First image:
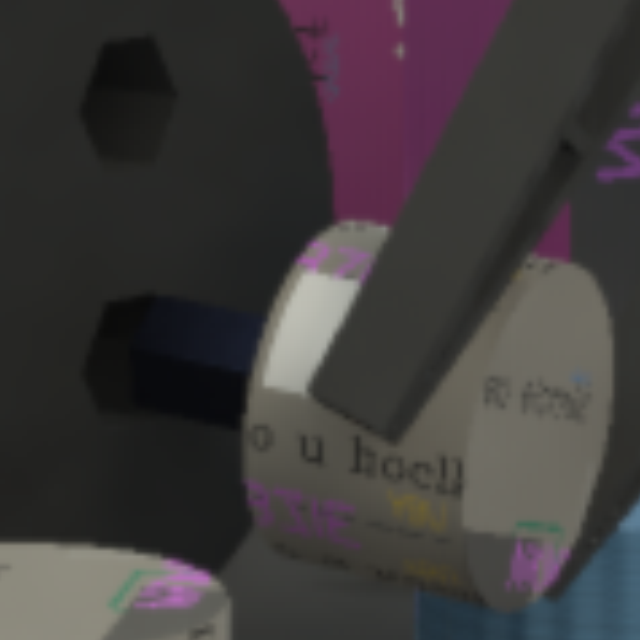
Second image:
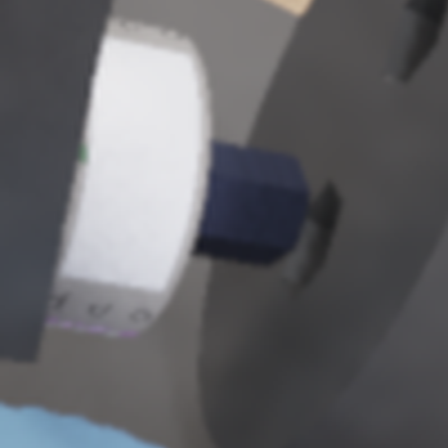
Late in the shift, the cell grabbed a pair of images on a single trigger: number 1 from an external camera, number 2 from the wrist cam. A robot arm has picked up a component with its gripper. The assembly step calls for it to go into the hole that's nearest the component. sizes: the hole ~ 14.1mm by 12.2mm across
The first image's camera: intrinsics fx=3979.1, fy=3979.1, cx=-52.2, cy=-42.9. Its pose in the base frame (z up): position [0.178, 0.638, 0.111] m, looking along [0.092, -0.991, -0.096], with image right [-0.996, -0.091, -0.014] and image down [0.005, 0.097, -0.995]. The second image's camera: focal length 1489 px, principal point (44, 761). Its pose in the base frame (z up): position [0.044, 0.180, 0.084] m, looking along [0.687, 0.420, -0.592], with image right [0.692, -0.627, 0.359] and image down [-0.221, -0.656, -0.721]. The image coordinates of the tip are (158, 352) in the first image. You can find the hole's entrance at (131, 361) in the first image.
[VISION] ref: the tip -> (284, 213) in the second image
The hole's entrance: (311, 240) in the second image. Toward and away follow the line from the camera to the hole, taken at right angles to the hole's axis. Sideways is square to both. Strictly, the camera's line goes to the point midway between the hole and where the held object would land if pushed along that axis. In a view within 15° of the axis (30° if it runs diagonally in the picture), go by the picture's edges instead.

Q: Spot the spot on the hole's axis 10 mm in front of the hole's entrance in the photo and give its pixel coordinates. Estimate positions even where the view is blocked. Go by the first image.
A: (213, 375)

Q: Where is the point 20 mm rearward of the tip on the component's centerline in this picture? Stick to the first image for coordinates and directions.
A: (351, 395)

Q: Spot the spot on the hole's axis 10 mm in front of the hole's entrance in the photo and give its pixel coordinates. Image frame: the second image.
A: (233, 211)

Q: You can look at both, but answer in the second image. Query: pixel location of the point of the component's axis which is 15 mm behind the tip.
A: (165, 192)

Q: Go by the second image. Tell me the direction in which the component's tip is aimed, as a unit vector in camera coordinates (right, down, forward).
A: [0.93, 0.03, 0.36]

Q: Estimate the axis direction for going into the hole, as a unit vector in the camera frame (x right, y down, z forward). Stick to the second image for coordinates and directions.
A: [0.93, 0.23, 0.28]

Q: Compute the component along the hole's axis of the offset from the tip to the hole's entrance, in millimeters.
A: 4.1

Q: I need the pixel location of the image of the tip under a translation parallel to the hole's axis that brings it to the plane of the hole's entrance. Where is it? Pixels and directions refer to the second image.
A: (316, 225)

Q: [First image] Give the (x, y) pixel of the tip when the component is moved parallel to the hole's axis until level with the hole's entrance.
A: (125, 347)

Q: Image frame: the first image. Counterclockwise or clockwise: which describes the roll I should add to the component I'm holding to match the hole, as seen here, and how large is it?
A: Counterclockwise, 16°.

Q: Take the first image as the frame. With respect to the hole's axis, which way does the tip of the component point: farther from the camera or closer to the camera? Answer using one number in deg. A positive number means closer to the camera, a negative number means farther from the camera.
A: 12

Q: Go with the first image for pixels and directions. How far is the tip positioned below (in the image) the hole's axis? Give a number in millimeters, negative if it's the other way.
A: -1.2

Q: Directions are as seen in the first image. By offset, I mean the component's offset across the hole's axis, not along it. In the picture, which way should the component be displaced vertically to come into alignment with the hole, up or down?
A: Down

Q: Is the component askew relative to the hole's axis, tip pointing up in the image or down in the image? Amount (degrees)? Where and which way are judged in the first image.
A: 3° up

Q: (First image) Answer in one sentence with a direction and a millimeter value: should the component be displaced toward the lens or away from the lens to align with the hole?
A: It should be displaced 1.2 mm away from the lens.

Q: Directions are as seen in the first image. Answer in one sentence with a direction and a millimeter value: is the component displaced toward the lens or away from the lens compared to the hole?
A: It is displaced 1.2 mm toward the lens.
